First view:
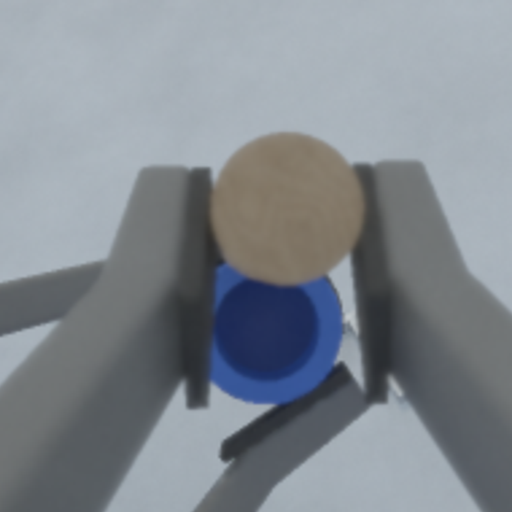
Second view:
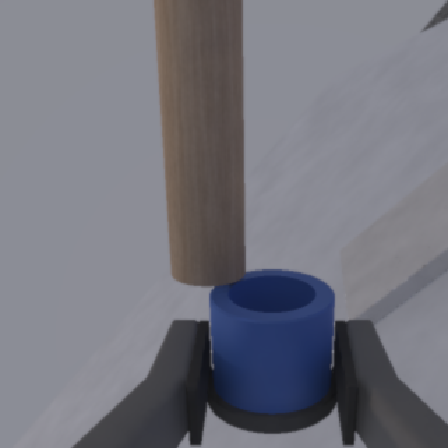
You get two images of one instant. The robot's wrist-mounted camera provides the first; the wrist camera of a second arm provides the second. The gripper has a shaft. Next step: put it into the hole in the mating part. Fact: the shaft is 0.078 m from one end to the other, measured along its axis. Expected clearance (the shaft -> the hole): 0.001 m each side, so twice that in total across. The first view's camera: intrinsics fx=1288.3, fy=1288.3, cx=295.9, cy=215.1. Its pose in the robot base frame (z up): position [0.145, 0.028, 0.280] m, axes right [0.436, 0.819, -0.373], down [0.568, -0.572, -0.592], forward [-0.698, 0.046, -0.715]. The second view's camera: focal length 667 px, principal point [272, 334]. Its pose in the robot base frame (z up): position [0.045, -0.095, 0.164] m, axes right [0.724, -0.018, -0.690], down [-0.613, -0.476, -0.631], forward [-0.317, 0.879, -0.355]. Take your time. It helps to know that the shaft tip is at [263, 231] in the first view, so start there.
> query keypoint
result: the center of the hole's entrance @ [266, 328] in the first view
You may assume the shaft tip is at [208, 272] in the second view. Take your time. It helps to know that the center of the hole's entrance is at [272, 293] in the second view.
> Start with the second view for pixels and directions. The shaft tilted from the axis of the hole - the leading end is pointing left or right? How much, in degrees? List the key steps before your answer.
Leading end at [208, 272]
30 mm back along its center line: [202, 120]
If it were straight, that would be at [201, 121]
The difference has a component of 1.5 px right
At about 5.44 px/mm, that's 1.5 / 5.44 = 0.3 mm
Its tail end leans asin(0.3 / 30) = 1° that way, so its leading end points left
Answer: 1 deg left
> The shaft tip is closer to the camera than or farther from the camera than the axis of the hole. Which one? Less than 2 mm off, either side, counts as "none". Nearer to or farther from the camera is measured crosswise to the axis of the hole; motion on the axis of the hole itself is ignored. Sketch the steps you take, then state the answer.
Leading end at [208, 272], hole at [272, 293]
Gap along the axis ≈ 0.9 mm
Pushed straight in, it lands at [208, 276]
Its miss has a component of 18.2 px farther from the camera
Scale that way ≈ 2.04 px/mm
Offset = 18.2 / 2.04 = 8.9 mm
Answer: Farther
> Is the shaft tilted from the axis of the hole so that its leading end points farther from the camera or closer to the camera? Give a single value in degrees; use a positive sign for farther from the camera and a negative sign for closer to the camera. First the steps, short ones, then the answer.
Leading end at [208, 272]
30 mm back along its center line: [202, 120]
If it were straight, that would be at [201, 121]
The difference has a component of 0.7 px farther from the camera
At about 1.07 px/mm, that's 0.7 / 1.07 = 0.7 mm
Its tail end leans asin(0.7 / 30) = 1° that way, so its leading end points closer to the camera
Answer: -1
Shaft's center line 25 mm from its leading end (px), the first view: [269, 226]
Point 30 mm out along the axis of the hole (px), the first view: [268, 339]
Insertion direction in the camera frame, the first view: [-0.03, 0.04, 1.00]
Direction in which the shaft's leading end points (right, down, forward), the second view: [-0.01, 0.89, 0.45]
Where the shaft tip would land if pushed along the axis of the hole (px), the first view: [263, 232]
